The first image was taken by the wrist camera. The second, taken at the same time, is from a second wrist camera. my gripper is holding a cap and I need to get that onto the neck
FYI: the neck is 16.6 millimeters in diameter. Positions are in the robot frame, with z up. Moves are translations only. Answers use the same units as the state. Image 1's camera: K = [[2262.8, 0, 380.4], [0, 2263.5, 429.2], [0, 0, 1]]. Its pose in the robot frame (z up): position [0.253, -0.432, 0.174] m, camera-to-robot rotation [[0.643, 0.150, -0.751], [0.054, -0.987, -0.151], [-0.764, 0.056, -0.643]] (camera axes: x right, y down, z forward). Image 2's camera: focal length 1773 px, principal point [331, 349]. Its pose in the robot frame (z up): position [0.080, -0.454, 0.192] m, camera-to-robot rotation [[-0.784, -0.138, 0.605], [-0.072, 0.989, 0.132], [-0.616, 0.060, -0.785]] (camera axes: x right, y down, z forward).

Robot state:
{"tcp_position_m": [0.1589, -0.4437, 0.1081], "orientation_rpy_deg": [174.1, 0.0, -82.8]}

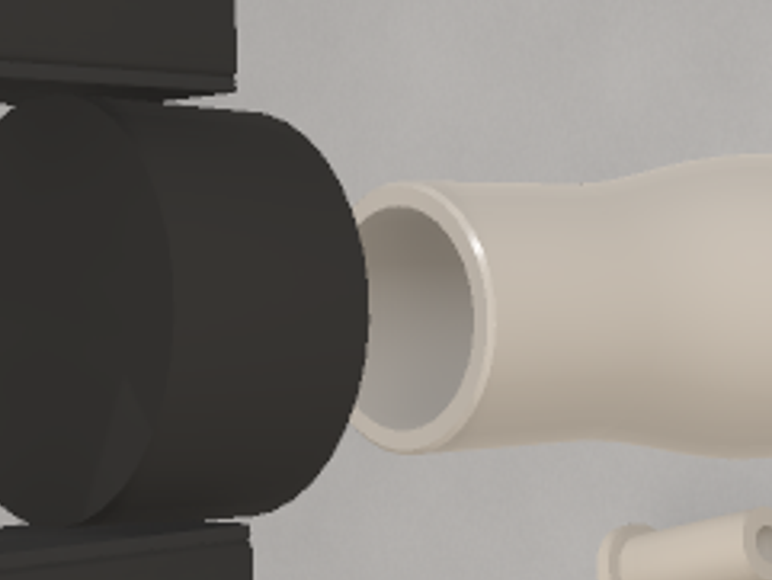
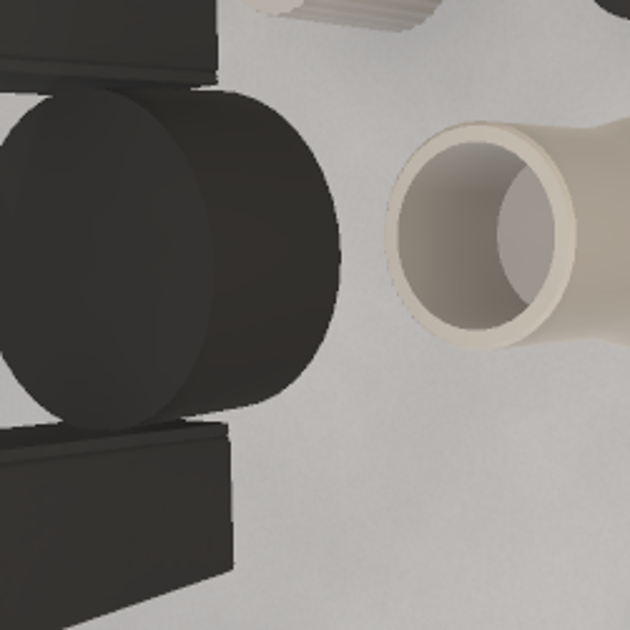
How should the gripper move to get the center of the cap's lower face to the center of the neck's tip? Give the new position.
[0.1507, -0.4453, 0.0901]
